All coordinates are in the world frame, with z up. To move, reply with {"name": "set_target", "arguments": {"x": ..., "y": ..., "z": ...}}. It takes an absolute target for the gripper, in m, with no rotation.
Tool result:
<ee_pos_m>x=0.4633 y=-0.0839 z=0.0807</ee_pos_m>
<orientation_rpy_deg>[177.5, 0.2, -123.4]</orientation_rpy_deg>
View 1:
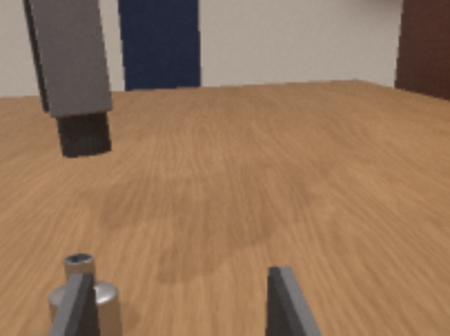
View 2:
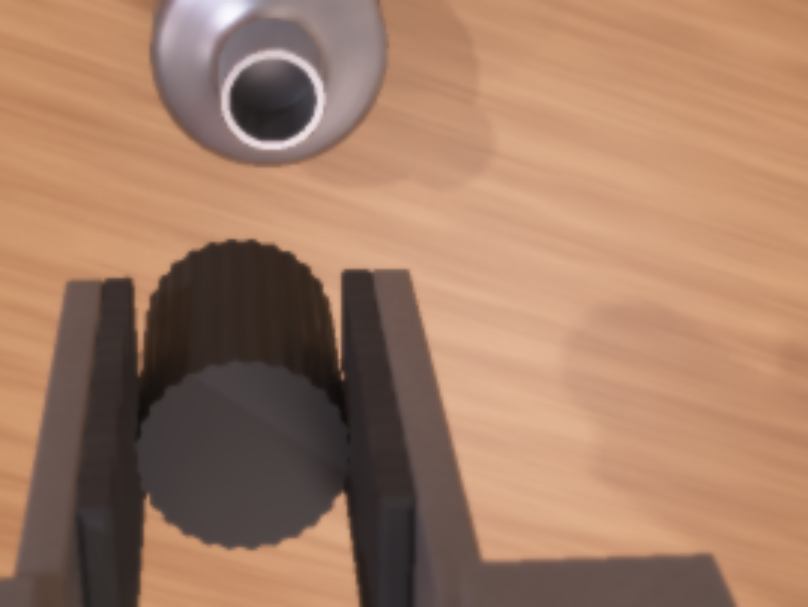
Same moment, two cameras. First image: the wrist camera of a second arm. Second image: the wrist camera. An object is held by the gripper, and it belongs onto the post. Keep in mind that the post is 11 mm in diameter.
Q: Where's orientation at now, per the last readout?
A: [177.5, 0.2, -123.4]
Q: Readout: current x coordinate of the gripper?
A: 0.4633
